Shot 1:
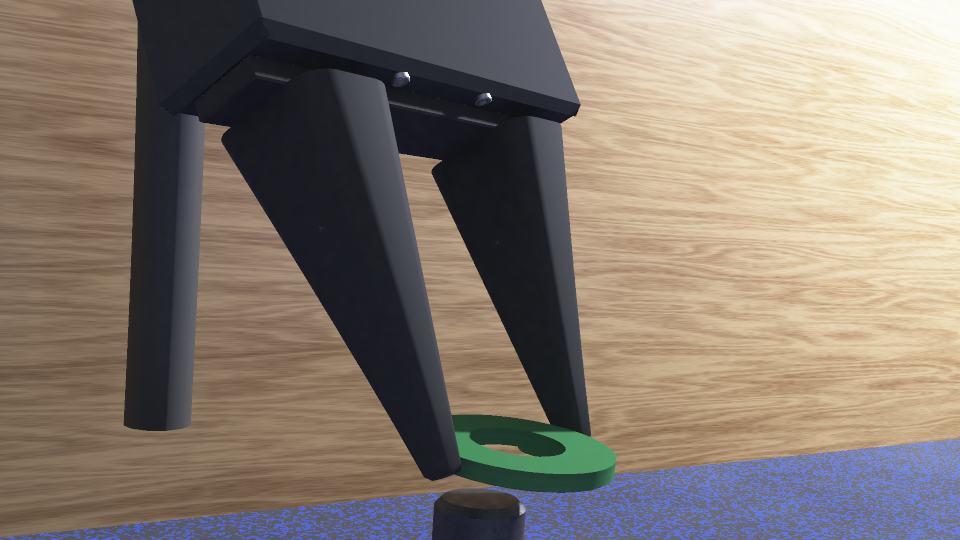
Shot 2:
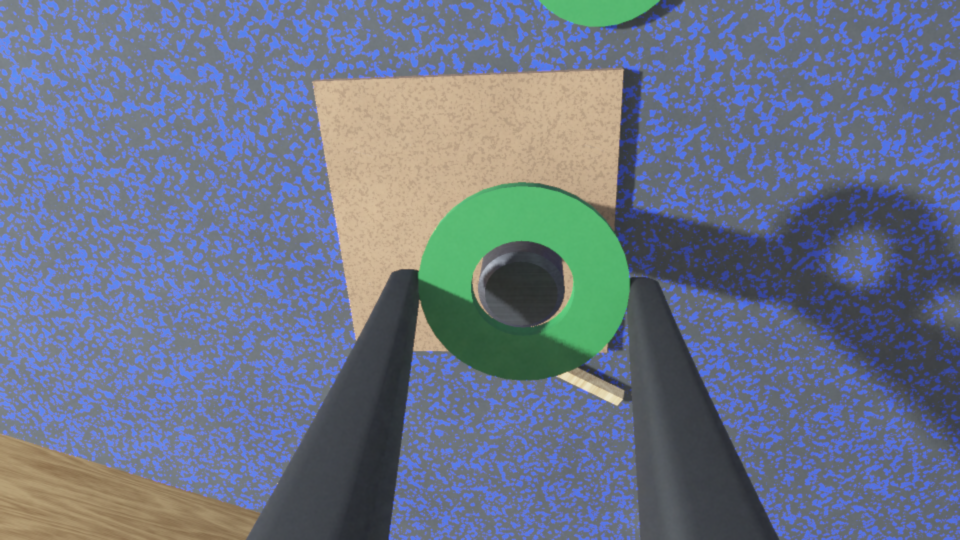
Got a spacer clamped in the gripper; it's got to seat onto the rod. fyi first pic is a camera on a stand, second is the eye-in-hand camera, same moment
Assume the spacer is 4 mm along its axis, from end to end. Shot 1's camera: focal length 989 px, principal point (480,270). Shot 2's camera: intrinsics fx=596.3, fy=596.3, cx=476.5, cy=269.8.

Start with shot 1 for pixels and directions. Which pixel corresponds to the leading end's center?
(514,459)
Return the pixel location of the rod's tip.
(480,498)
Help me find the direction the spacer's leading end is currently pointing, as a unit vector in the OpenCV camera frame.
[-0.14, 0.99, 0.09]
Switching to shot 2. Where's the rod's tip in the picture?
(521,294)
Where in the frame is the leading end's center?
(522,282)
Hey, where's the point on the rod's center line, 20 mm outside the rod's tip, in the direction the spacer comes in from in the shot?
(519,335)
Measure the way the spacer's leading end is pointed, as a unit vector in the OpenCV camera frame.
[0.09, -0.37, 0.93]
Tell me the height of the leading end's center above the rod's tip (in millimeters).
12.0 mm
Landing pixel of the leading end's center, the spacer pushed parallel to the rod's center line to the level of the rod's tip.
(523,260)
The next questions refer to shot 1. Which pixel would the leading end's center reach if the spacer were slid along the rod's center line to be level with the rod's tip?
(511,507)
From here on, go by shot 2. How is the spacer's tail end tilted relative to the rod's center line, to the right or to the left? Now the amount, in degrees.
0°
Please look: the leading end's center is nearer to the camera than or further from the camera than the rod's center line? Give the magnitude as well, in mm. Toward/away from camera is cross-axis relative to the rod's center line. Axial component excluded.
Nearer, 10.0 mm
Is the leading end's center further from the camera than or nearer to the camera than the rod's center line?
Nearer
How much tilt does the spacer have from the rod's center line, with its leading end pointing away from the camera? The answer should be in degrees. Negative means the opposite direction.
5
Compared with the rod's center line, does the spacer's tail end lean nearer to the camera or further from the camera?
Nearer
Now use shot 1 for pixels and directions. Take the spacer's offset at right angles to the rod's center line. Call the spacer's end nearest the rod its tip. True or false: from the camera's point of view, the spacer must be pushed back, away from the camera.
True
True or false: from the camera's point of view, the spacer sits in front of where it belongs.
True
